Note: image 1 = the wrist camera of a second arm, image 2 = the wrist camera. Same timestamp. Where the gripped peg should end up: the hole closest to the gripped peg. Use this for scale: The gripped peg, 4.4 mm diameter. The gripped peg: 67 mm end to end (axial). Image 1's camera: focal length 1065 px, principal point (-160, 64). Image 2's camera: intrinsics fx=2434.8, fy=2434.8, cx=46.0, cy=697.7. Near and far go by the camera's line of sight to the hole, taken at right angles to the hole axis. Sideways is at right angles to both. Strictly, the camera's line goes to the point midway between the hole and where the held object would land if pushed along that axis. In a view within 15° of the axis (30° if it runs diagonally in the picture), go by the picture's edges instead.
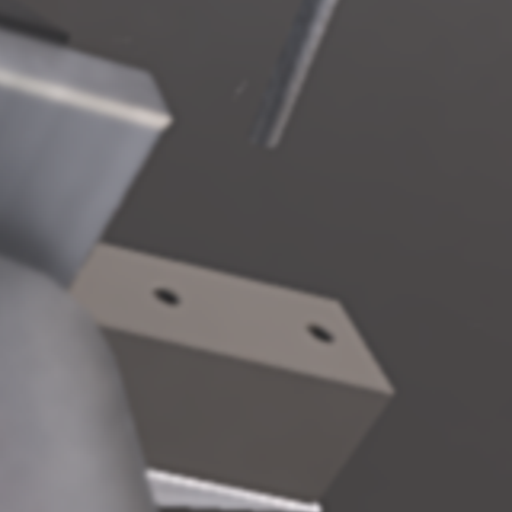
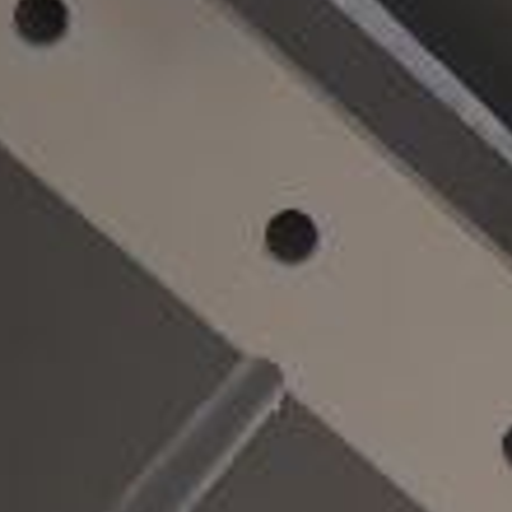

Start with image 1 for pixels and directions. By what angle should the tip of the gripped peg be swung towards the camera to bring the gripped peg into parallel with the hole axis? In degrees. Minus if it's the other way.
8
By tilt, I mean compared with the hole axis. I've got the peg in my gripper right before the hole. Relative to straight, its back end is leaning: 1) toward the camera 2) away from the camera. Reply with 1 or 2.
1
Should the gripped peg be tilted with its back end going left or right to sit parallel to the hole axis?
right
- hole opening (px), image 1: (166, 294)
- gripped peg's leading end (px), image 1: (261, 139)
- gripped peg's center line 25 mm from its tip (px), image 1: (317, 3)
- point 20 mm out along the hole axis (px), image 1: (215, 204)
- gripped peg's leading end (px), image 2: (258, 383)
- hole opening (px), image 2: (289, 236)
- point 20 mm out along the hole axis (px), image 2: (267, 309)
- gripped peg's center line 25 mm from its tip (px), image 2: (165, 490)
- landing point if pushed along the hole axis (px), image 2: (297, 250)
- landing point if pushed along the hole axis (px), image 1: (173, 298)
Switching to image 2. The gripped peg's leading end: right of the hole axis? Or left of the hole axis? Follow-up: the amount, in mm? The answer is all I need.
right, 1.0 mm
